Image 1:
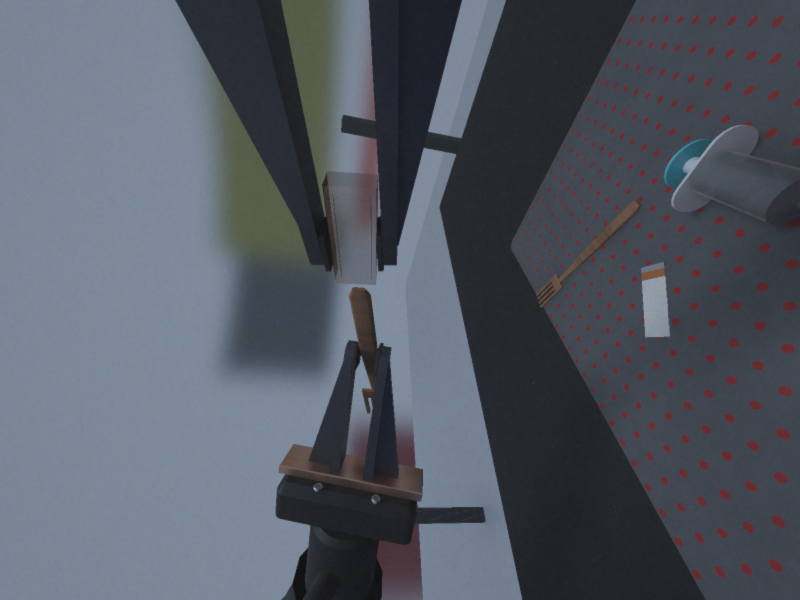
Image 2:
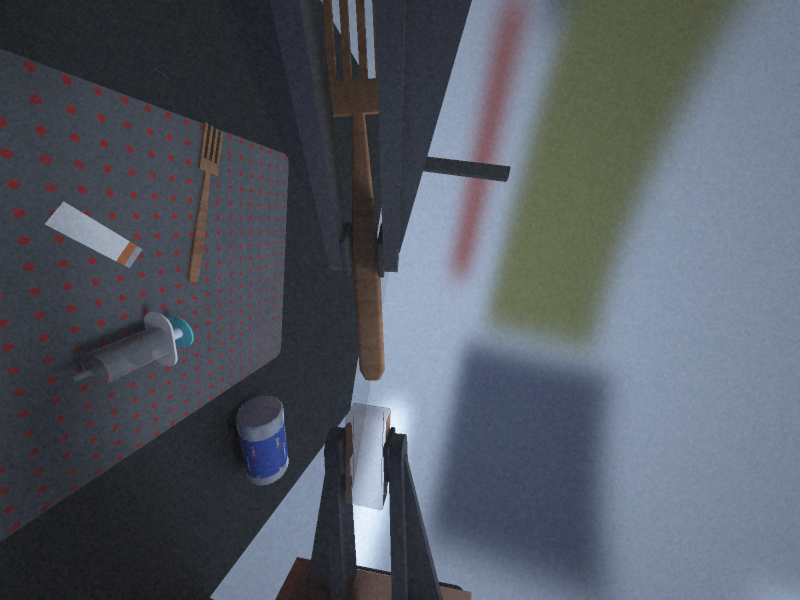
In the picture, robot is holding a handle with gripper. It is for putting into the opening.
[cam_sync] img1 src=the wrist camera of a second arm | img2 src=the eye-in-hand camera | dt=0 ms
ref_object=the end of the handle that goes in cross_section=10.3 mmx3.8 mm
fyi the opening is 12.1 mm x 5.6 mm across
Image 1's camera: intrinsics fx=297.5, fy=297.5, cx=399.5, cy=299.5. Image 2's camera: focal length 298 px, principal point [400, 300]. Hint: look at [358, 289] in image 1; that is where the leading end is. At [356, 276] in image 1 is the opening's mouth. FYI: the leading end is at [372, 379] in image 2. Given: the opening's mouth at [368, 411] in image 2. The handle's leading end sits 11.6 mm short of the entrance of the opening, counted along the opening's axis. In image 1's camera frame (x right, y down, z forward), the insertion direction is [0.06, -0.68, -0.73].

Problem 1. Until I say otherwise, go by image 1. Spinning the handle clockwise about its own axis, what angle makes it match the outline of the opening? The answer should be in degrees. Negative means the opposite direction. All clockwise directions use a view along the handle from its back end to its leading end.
+6
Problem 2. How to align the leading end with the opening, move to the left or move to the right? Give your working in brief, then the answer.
Leading end at [358, 289], opening at [356, 276]
Gap along the axis ≈ 11.6 mm
Pushed straight in, it lands at [357, 269]
Its miss has a component of 1.6 px to the right
Scale that way ≈ 2.48 px/mm
Offset = 1.6 / 2.48 = 0.6 mm
So: left
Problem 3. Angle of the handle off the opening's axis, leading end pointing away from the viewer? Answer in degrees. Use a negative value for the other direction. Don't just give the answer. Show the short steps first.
Leading end at [358, 289]
50 mm back along its center line: [369, 352]
If it were straight, that would be at [362, 351]
The difference has a component of 1.0 px toward the viewer
At about 1.51 px/mm, that's 1.0 / 1.51 = 0.7 mm
Its back end leans asin(0.7 / 50) = 1° that way, so its leading end points away from the viewer
So: +1
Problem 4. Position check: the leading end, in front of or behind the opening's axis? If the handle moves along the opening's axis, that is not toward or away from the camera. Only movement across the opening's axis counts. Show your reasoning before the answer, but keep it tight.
Image 1: leading end at [358, 289], opening at [356, 276]
Image 2: leading end at [372, 379], opening at [368, 411]
Let g be the gap along the axis, d the offset away from image 1's camera, and s the offset to the right in image 1
s ≈ 0.6 mm
In image 1 it looks 5.5 mm out along the axis: 0.74 g - 0.68 d = 5.5
In image 2 it looks 12.2 mm out along the axis: 0.85 g + 0.49 d + 0.21 s = 12.2
Solving: g = 11.6 mm, d = 4.5 mm
So: behind
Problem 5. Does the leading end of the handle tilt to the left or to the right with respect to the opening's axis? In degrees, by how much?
left, 5°
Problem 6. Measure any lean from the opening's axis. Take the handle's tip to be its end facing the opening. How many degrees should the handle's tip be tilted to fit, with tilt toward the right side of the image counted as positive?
5°
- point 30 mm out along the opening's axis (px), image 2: [370, 338]
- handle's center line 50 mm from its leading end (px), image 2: [365, 253]
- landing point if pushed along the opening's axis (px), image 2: [372, 405]
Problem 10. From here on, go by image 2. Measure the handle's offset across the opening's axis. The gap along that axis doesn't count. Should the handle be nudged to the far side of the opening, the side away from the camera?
No
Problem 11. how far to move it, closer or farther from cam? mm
closer, 4.3 mm
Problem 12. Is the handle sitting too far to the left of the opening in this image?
No
